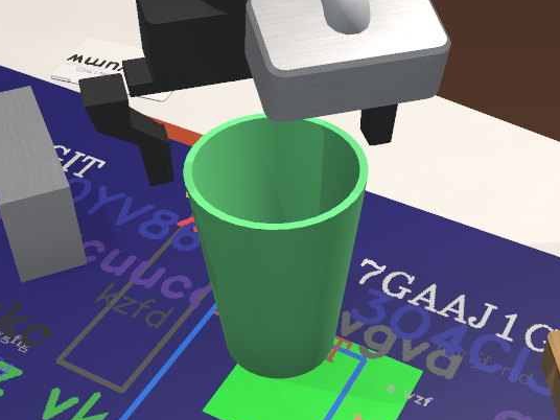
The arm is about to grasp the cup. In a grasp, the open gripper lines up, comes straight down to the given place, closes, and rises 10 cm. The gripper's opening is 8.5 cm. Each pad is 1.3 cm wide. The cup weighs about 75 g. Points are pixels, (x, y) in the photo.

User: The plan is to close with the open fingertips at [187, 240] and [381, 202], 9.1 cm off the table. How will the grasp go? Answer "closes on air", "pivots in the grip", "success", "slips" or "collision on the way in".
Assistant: success
